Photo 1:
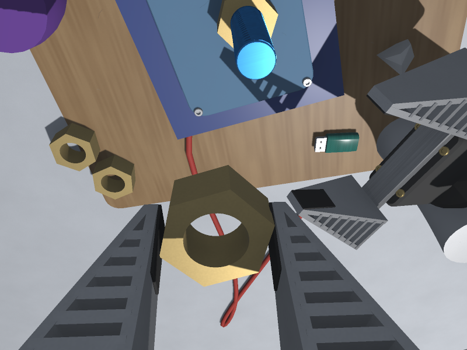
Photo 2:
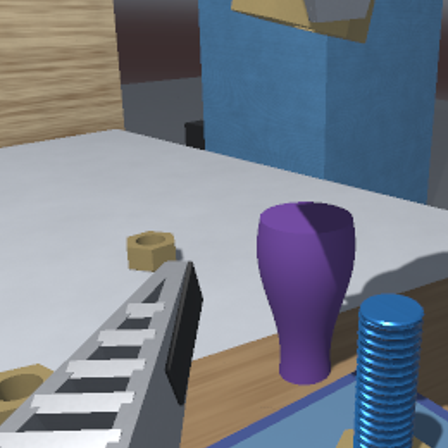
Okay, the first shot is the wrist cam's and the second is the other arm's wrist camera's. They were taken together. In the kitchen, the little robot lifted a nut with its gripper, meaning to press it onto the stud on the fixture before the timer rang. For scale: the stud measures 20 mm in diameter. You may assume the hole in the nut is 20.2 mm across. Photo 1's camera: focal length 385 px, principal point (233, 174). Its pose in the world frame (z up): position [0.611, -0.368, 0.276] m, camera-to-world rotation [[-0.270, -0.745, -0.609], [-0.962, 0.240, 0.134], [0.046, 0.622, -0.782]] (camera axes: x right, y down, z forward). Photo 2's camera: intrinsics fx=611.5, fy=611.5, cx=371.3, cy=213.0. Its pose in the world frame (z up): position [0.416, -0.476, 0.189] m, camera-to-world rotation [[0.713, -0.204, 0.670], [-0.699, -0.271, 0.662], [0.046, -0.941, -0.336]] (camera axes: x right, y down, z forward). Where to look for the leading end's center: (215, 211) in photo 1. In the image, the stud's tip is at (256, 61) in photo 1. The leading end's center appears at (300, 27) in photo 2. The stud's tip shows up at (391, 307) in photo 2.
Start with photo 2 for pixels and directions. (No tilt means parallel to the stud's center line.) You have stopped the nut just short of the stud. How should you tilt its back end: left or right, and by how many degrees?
Left, 11°
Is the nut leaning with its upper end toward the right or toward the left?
Its upper end is leaning toward the right.
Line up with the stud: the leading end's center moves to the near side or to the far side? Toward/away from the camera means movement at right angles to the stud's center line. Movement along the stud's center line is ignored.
Near side
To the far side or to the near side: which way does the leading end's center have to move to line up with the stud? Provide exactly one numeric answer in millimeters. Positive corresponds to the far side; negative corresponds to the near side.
-8
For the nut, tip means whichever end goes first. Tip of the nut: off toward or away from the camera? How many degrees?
Toward, 5°
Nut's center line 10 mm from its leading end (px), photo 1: (216, 228)
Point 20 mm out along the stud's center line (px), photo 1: (260, 79)
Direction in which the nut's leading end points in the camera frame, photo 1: [-0.05, -0.45, 0.89]
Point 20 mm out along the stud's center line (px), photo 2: (395, 246)
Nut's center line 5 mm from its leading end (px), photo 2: (304, 8)
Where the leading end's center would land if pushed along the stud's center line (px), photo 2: (298, 292)
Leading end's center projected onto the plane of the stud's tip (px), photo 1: (214, 103)
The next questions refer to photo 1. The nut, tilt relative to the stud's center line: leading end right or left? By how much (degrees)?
1° left
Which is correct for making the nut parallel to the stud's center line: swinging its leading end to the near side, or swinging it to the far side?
Near side
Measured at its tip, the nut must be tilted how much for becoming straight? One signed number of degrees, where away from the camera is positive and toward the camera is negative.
-12°
